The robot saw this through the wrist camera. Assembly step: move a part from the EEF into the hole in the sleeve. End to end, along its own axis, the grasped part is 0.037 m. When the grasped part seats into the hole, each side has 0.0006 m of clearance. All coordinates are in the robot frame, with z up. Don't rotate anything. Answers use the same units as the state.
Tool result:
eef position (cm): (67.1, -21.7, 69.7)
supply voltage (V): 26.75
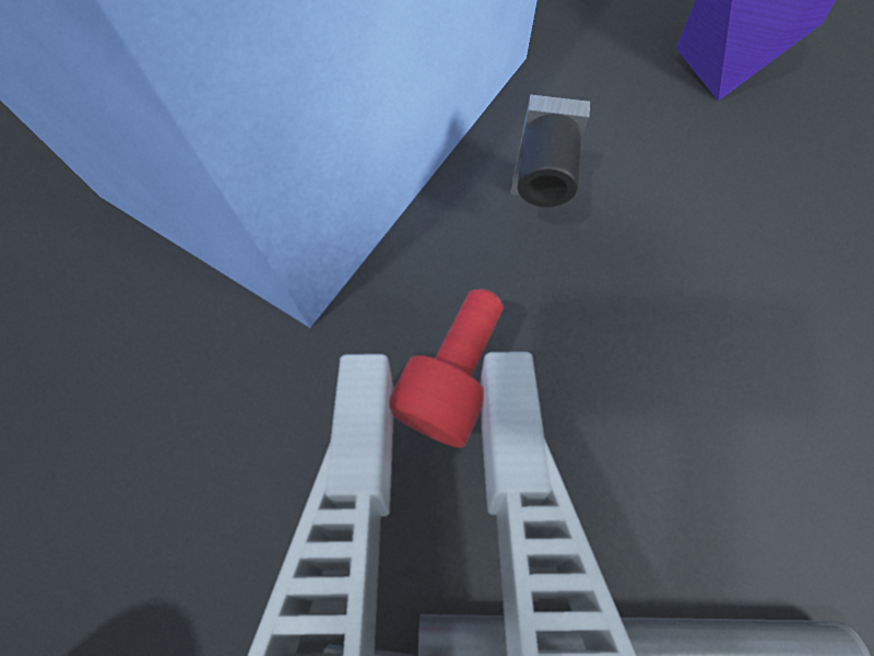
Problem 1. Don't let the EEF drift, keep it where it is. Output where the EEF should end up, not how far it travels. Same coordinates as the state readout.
(67.1, -21.7, 69.7)
